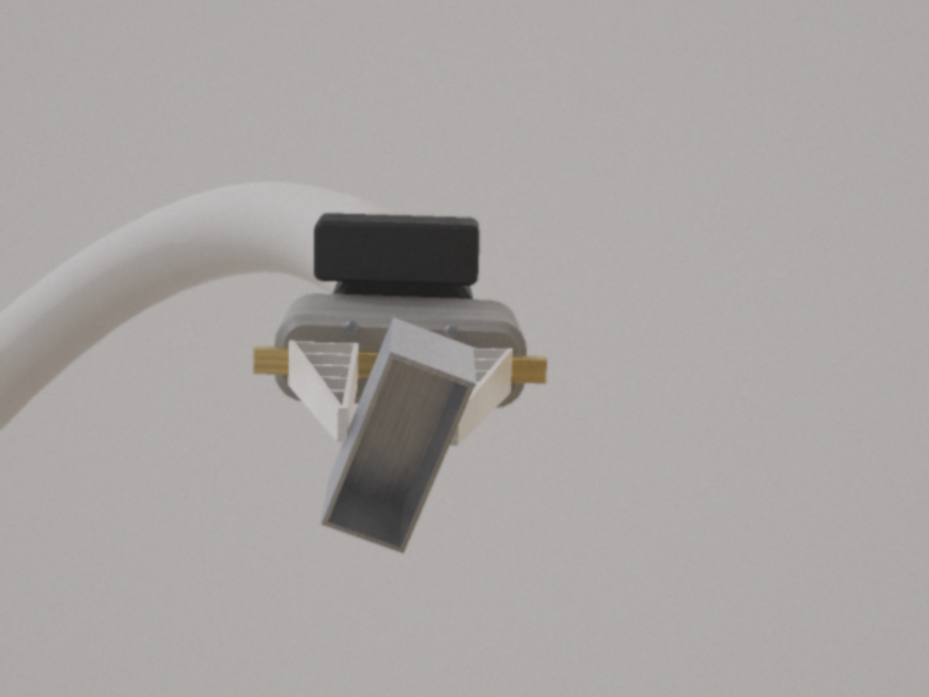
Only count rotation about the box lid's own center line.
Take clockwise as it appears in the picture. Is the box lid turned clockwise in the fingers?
yes

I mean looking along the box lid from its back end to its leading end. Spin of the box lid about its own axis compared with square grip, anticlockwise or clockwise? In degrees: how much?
19° anticlockwise

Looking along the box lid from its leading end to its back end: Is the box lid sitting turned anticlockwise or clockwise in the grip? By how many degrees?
19° clockwise

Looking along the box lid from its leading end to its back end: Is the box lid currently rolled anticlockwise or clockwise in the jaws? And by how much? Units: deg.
19° clockwise
